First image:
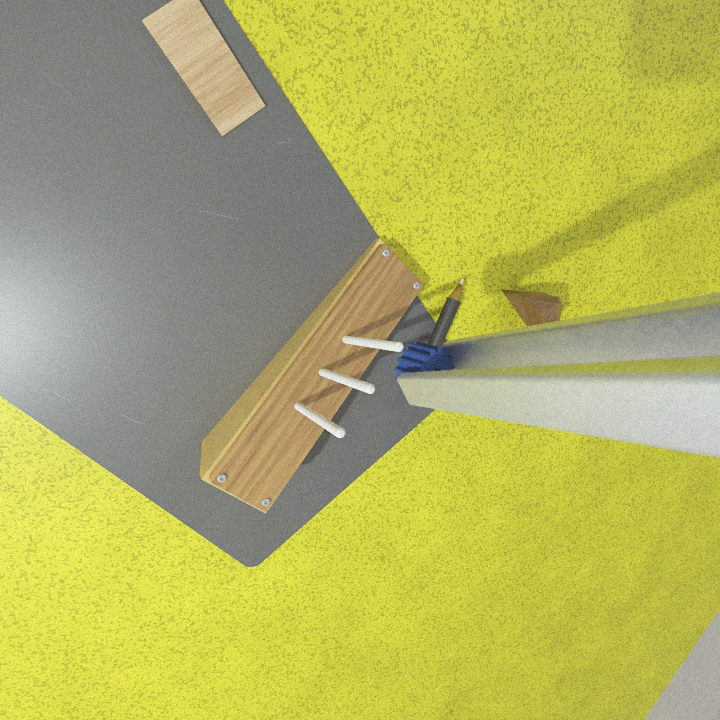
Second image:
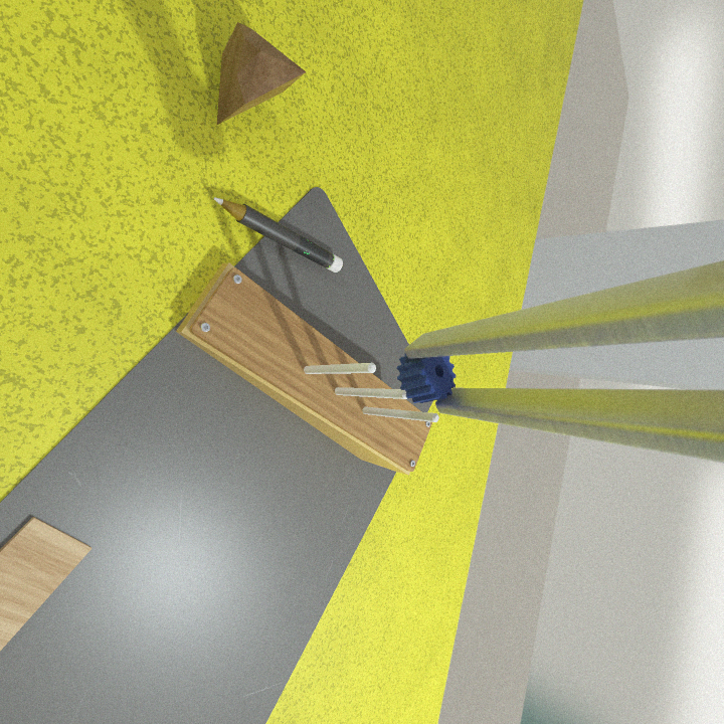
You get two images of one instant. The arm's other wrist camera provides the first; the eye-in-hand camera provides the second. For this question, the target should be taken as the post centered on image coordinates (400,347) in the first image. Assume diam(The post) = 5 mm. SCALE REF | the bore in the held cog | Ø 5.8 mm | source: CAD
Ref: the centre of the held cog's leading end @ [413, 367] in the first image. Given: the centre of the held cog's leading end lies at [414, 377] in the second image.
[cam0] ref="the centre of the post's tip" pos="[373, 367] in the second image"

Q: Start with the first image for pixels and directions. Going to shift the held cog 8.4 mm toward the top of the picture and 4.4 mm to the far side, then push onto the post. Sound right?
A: No. Tilt the held cog's tail end 5° toward the top of the picture and 12° to the near side, pivoting on its leading end. Then make that move, and push it straight on.
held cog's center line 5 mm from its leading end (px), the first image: [421, 369]
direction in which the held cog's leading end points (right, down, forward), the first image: [-0.61, -0.21, 0.76]
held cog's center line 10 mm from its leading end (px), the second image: [431, 373]
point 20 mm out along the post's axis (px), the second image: [401, 366]
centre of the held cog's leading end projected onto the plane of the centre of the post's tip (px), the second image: [386, 377]
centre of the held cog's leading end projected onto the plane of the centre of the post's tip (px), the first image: [390, 362]
